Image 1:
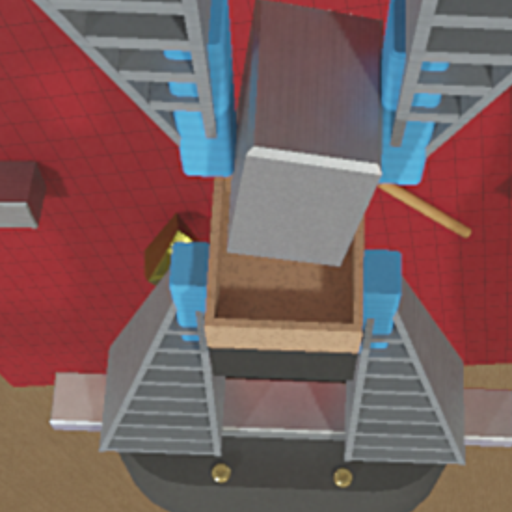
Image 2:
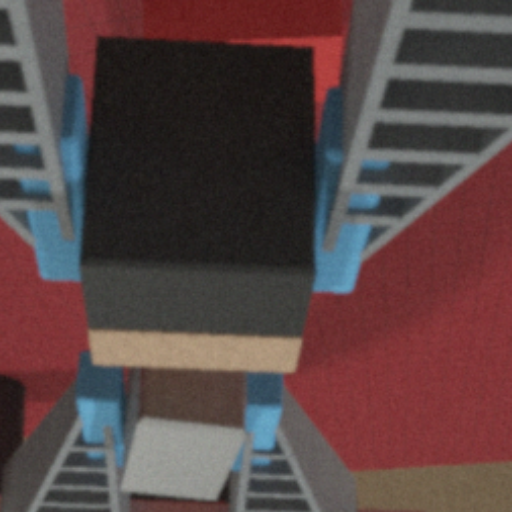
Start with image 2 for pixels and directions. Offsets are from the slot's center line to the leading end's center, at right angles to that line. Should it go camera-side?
No.
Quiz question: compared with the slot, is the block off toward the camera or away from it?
Toward it
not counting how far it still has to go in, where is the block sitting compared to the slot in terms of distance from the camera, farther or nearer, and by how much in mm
nearer, 4.0 mm
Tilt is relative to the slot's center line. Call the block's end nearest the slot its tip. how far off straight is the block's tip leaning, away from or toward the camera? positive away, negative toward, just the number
+2°
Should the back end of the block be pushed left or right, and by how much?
Right, 9°
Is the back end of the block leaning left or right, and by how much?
Left, 9°
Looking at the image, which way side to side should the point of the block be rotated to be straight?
Left
